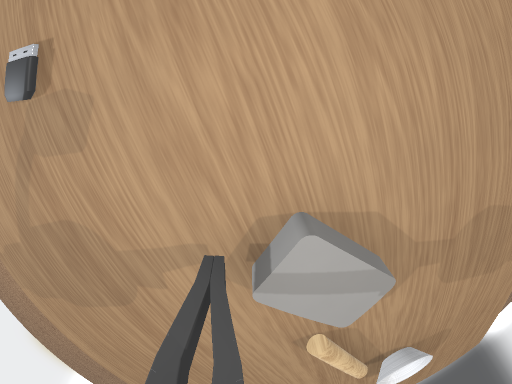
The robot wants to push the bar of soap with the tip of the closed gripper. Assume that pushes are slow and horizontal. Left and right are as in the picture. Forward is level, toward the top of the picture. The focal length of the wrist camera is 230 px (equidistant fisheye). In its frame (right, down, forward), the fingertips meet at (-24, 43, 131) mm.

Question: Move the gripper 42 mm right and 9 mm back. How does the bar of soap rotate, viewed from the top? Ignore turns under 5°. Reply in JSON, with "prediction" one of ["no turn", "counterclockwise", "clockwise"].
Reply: {"prediction": "no turn"}

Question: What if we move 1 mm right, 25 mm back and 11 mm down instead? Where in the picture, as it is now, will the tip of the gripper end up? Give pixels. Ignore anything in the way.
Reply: (221, 281)

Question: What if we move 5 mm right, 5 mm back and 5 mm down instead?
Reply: (224, 265)
